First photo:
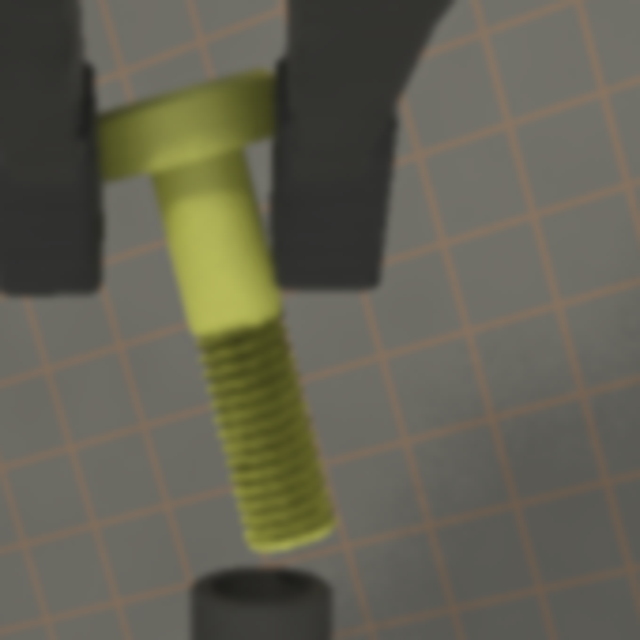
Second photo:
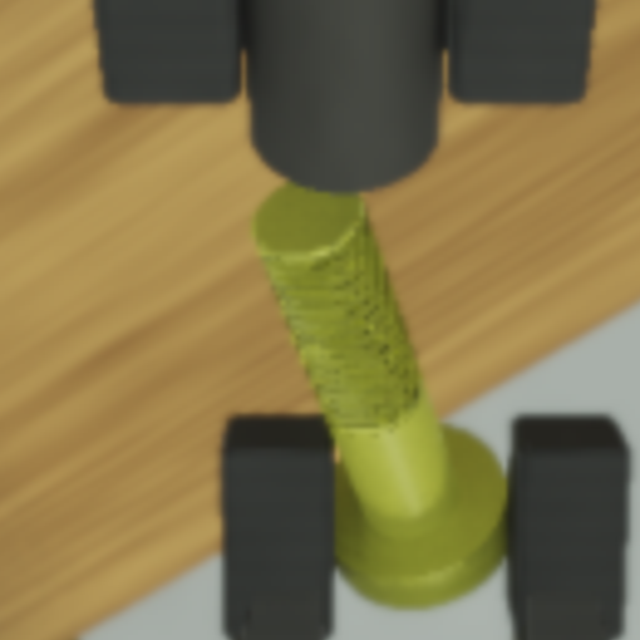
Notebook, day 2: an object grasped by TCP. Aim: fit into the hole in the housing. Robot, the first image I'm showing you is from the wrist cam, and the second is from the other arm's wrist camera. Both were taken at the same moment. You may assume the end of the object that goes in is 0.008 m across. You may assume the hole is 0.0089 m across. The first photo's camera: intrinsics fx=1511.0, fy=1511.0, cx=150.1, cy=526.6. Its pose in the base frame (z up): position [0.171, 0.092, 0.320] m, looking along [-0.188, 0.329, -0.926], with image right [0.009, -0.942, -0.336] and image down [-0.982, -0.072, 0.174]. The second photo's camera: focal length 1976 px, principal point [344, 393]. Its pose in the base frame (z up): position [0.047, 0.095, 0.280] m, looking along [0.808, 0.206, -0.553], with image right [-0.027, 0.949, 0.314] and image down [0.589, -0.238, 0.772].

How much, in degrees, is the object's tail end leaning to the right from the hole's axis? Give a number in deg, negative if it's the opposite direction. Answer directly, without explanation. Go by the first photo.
-14
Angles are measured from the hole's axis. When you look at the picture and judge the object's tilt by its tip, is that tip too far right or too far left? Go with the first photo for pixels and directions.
The tip is too far right.
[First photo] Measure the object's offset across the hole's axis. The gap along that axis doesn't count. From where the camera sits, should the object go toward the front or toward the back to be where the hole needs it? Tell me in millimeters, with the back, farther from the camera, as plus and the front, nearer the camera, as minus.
+2.2 mm
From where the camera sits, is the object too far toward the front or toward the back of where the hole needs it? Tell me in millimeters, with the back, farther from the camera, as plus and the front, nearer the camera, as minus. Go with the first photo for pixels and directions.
-2.2 mm
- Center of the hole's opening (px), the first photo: [260, 585]
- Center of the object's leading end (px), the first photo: [292, 535]
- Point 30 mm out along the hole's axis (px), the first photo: [260, 233]
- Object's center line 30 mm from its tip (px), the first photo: [202, 182]
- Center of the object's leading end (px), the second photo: [306, 213]
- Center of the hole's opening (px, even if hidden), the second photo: [344, 132]
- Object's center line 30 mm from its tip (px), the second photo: [405, 482]
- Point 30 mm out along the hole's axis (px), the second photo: [344, 427]
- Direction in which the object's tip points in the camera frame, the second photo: [-0.24, -0.63, -0.74]
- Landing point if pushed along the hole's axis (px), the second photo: [304, 156]
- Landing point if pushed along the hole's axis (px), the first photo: [292, 593]
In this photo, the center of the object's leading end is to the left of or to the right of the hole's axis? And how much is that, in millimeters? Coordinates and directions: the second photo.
Left, 2.6 mm
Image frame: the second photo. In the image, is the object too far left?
Yes
